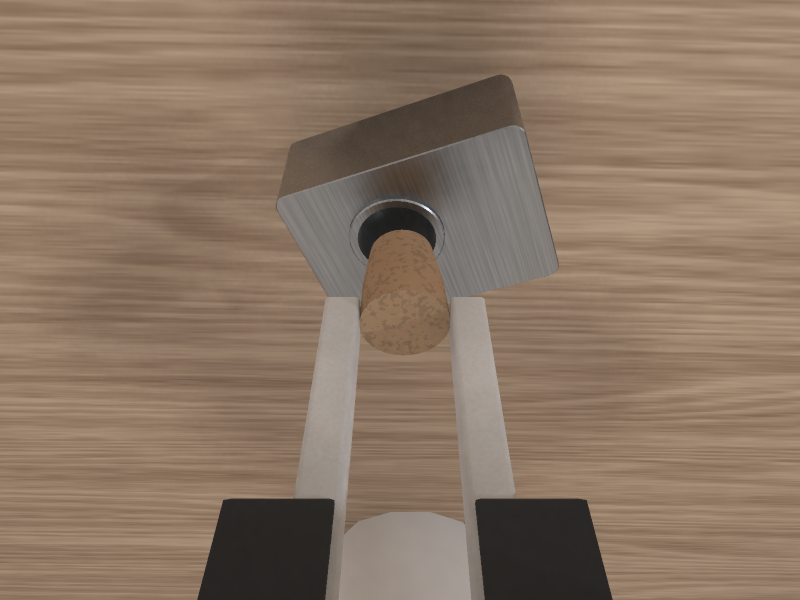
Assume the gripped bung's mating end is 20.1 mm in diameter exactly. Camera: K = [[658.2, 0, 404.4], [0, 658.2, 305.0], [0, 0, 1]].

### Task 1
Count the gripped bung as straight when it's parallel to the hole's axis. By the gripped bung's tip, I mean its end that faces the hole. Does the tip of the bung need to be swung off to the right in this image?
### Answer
Yes.
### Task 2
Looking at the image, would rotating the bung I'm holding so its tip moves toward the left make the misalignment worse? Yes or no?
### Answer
Yes
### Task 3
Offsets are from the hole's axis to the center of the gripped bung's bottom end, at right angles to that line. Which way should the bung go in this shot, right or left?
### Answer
It should go left.
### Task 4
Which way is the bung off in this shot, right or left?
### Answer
It's off to the right.
